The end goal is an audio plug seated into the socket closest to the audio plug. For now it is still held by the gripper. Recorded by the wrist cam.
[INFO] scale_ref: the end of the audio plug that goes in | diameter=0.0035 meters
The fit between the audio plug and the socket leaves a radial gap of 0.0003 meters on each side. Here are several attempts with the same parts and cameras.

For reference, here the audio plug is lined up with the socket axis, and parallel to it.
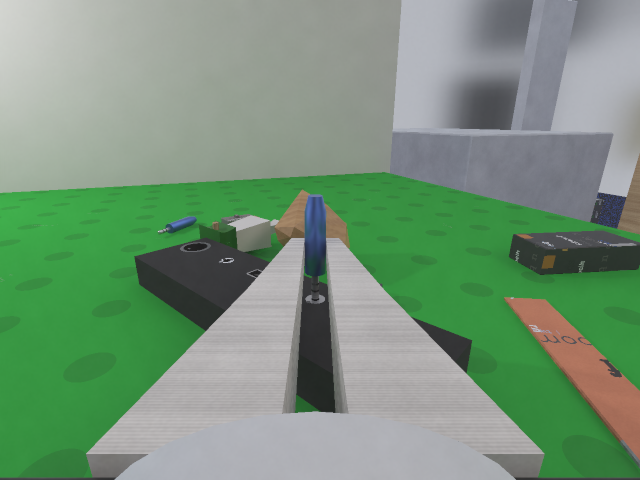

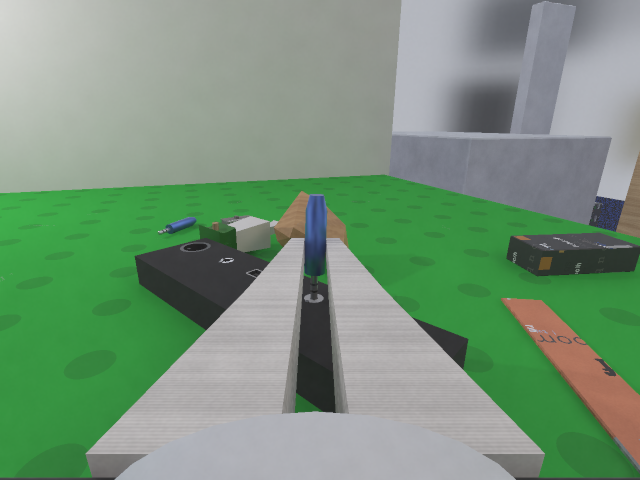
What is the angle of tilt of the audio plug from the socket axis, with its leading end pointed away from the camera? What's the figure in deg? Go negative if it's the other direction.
-2
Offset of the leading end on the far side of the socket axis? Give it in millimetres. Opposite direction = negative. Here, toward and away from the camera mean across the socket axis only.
-3
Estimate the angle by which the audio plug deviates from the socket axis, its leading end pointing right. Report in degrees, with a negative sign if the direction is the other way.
-1
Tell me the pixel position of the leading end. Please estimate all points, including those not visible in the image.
[313, 299]

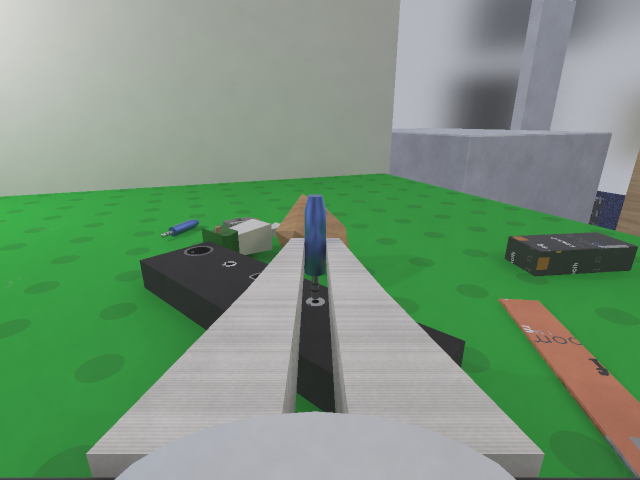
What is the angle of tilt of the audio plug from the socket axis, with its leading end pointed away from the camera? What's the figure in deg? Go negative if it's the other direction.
0
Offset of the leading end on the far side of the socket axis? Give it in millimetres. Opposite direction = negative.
-5
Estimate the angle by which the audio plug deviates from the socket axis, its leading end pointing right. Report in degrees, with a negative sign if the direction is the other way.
0
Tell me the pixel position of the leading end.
[315, 298]

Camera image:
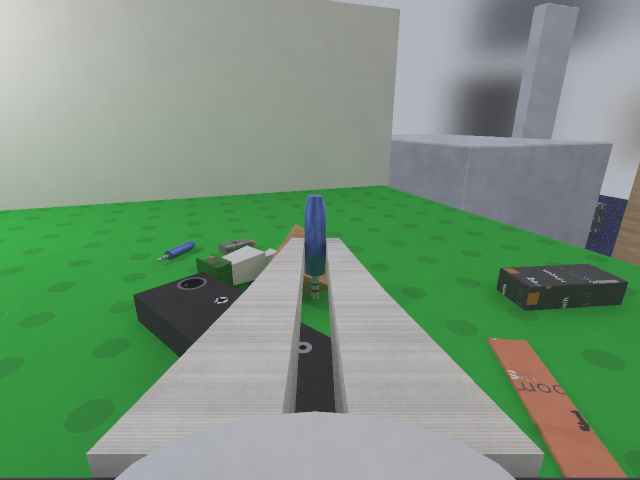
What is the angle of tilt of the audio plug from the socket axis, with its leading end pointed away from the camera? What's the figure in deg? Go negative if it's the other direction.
0
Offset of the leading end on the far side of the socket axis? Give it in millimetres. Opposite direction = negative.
0
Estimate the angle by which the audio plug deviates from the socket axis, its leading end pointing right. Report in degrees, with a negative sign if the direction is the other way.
0
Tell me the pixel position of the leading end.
[315, 298]

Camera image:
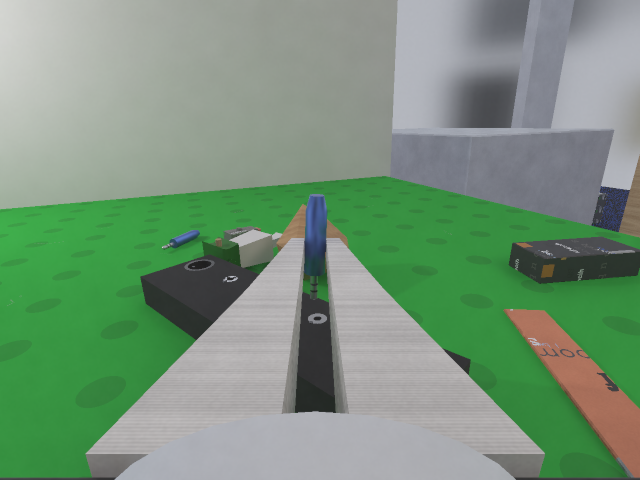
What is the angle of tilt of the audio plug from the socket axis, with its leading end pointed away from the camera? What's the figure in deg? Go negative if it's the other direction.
-1
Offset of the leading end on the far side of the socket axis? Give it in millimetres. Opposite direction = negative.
-1
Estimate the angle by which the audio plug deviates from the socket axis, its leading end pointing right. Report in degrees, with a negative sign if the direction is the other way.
-3
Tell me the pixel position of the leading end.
[313, 298]

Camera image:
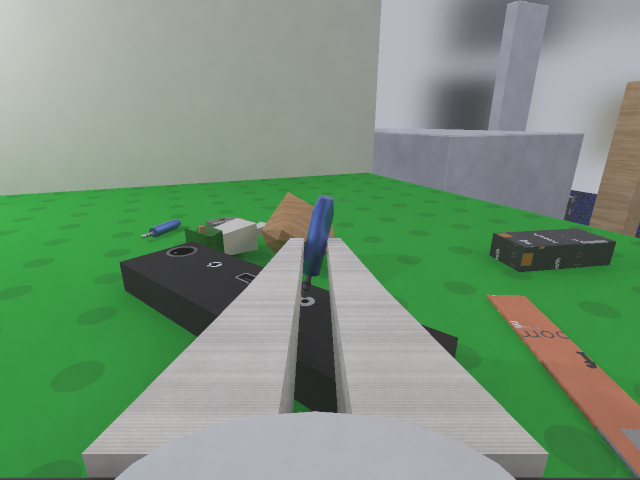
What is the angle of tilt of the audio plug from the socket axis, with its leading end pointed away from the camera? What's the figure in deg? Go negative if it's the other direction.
2
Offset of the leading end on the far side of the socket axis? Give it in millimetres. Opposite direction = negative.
-1
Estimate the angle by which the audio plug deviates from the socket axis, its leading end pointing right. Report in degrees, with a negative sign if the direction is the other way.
-12
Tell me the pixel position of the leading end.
[304, 296]
